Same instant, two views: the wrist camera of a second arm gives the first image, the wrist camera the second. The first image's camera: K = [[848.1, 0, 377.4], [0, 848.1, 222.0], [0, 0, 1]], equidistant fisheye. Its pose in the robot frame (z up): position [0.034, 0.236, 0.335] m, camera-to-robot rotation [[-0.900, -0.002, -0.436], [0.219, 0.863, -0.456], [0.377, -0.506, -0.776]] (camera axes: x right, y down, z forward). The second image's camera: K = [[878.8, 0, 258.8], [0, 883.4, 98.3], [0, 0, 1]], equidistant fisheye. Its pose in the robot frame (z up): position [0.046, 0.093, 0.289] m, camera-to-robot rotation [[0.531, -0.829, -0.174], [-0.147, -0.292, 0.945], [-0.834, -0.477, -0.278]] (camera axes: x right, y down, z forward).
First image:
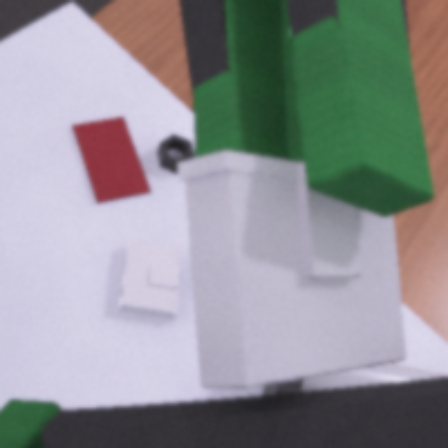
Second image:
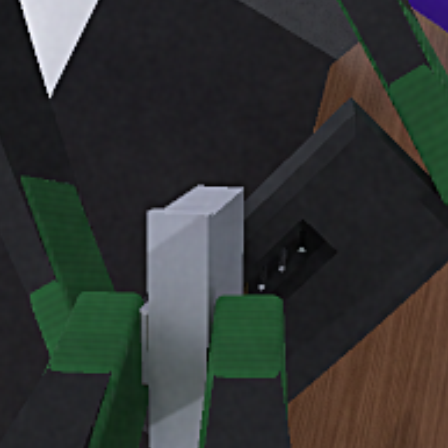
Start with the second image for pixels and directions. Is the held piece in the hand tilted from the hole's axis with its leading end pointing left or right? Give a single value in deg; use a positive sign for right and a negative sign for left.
7

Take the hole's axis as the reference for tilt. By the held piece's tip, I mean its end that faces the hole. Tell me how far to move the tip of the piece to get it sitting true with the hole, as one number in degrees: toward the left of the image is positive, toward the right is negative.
7°

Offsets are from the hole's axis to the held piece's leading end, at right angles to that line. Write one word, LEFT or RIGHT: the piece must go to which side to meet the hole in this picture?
RIGHT

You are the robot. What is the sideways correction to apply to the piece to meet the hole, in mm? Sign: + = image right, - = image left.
+3.5 mm

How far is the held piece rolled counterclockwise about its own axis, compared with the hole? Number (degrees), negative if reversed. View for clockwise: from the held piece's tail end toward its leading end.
44

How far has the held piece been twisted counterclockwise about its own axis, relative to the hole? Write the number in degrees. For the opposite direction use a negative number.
44

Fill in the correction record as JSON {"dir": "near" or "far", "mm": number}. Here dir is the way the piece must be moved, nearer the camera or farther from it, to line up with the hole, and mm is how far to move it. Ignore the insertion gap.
{"dir": "far", "mm": 2.1}

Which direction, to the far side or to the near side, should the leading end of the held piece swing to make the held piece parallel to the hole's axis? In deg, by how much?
Near side, 5 deg

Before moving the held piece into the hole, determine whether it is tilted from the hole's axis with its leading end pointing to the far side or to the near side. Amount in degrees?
Far side, 5 deg

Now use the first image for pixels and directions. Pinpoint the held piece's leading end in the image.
[314, 373]

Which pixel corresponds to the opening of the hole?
[311, 393]

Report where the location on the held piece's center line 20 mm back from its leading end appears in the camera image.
[300, 209]

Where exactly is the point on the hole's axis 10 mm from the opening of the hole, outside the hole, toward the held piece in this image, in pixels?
[303, 315]

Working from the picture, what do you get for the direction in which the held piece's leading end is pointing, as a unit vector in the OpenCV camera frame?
[0.09, 0.99, -0.11]

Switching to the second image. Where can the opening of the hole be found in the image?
[241, 309]

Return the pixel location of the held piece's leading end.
[220, 296]

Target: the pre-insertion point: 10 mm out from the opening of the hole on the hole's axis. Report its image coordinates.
[235, 337]

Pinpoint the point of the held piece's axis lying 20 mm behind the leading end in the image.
[187, 340]

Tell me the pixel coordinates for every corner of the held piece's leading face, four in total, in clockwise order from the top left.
[198, 185], [244, 187], [241, 400], [197, 396]

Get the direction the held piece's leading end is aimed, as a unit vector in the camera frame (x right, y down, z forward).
[0.16, -0.06, 0.98]

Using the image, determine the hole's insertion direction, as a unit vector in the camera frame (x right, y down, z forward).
[0.06, -0.17, 0.98]

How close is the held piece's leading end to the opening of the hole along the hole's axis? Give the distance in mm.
2.1 mm

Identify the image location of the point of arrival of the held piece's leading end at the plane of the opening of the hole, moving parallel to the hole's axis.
[221, 291]

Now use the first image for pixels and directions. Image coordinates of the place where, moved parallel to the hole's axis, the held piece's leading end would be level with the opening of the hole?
[316, 391]
